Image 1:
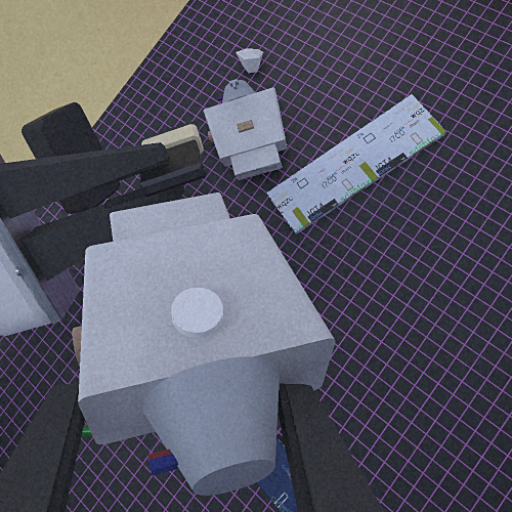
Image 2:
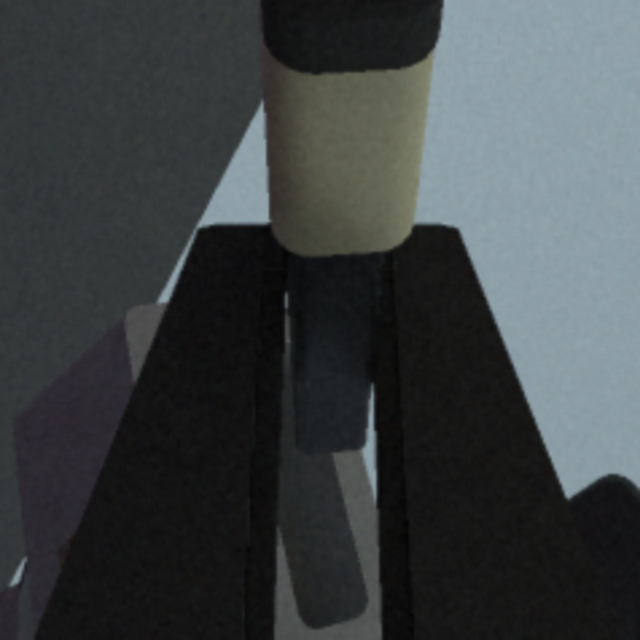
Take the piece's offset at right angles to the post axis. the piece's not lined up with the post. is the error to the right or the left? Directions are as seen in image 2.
to the left
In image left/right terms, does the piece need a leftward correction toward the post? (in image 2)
No
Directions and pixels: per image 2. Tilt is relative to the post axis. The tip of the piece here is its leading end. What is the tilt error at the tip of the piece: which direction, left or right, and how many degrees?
Right, 24°
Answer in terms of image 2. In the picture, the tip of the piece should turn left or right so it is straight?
left
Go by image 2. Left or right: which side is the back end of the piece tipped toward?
Left
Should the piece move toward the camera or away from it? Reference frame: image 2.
away
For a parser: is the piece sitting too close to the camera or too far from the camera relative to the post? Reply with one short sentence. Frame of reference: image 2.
It is too close to the camera.
